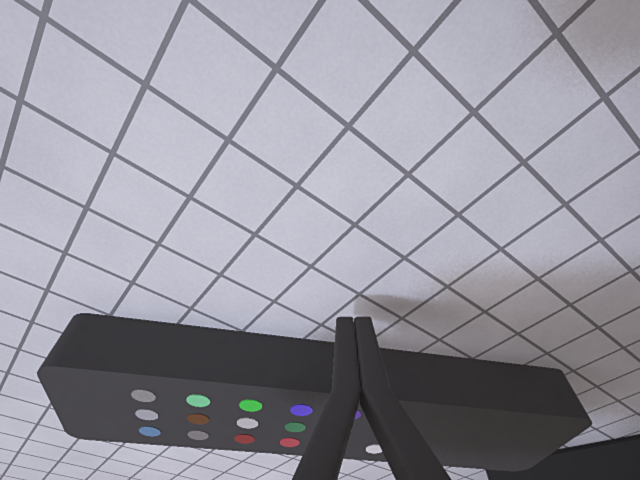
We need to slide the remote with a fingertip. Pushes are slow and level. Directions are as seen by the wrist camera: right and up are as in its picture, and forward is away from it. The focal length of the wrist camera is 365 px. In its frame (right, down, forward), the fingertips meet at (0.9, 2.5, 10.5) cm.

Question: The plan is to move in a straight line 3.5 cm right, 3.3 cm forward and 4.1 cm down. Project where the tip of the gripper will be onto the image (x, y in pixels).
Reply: (437, 414)

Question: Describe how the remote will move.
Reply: It slides, and turns clockwise by about 15° (seen from above).
